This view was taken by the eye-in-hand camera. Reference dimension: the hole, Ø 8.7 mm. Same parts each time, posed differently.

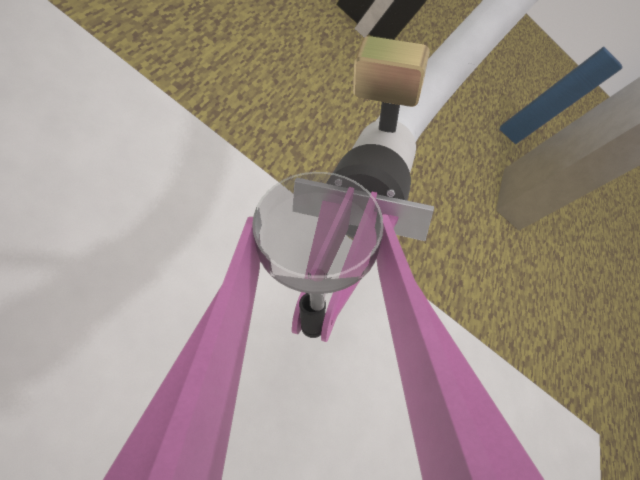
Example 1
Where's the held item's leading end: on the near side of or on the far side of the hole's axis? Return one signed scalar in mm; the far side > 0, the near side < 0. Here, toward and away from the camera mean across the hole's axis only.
-0.9

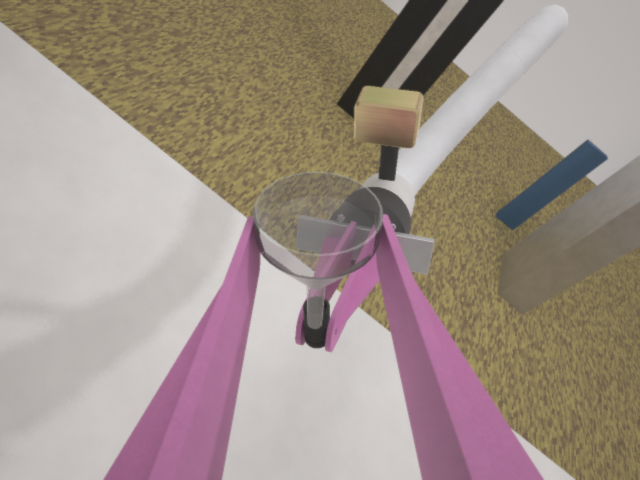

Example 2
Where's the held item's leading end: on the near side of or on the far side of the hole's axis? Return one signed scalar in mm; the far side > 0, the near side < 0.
-9.3
